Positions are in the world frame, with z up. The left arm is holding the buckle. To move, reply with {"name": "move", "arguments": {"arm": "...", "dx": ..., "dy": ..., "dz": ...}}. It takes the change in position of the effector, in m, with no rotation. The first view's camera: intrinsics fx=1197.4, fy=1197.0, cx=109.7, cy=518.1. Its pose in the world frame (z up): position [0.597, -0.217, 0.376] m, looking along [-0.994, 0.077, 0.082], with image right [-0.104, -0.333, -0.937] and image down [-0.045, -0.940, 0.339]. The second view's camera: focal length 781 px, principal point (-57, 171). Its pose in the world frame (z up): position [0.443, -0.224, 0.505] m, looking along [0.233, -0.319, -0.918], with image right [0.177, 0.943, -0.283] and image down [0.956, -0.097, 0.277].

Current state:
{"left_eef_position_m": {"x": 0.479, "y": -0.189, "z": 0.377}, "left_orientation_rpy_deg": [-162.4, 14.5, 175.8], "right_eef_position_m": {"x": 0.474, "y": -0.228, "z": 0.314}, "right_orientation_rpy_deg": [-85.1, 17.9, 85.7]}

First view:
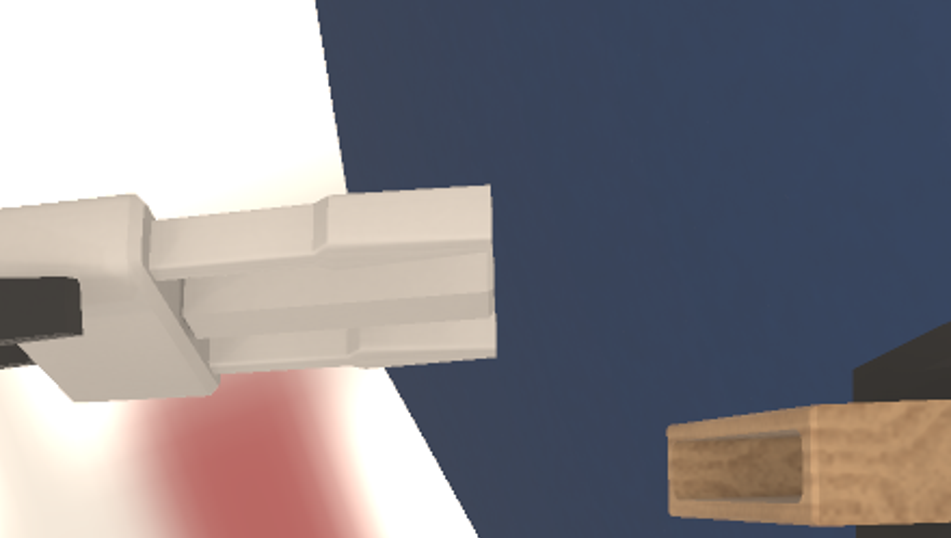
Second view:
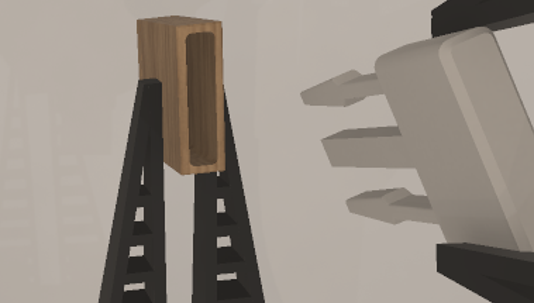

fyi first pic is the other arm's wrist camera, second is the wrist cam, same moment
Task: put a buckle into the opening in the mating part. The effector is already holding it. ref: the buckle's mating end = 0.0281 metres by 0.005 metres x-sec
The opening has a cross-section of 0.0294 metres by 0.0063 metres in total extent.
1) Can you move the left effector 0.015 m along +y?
{"name": "move", "arguments": {"arm": "left", "dx": 0.000, "dy": 0.015, "dz": 0.000}}
